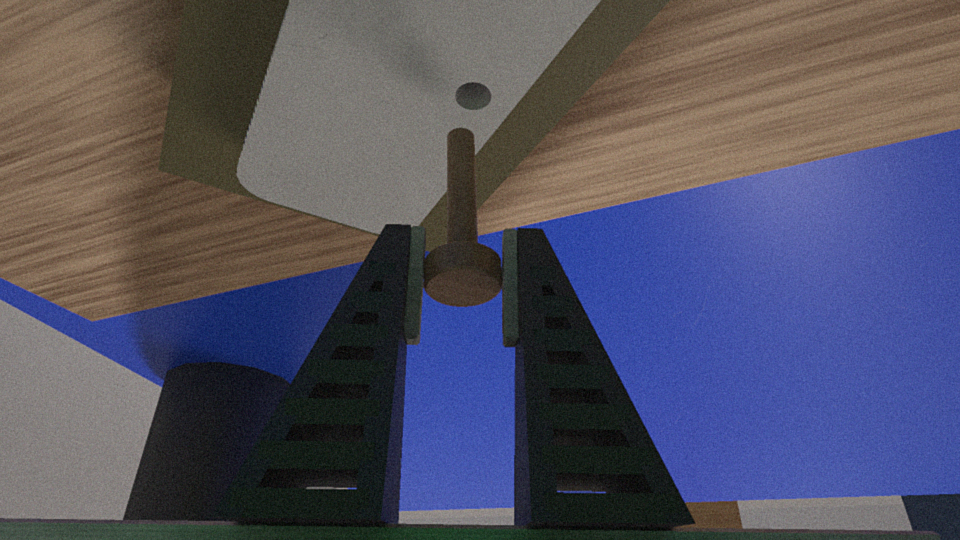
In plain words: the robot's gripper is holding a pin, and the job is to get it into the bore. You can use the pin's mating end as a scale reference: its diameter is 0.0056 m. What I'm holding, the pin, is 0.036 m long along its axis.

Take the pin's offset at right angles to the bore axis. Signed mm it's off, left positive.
2.3 mm
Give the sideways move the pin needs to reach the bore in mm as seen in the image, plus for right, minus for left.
+2.3 mm
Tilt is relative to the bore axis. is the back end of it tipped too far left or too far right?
right
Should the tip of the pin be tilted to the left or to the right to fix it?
The tip should be tilted to the right.
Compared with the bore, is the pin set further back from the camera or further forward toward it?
Further back
